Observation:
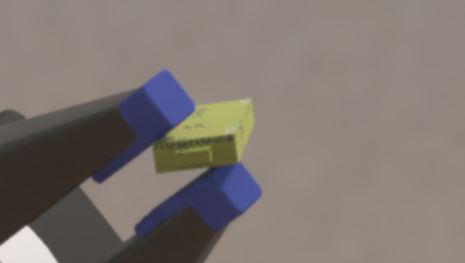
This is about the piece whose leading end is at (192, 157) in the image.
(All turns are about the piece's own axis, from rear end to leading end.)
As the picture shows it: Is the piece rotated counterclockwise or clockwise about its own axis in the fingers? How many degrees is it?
30° clockwise
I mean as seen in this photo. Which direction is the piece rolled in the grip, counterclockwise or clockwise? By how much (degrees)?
30° clockwise
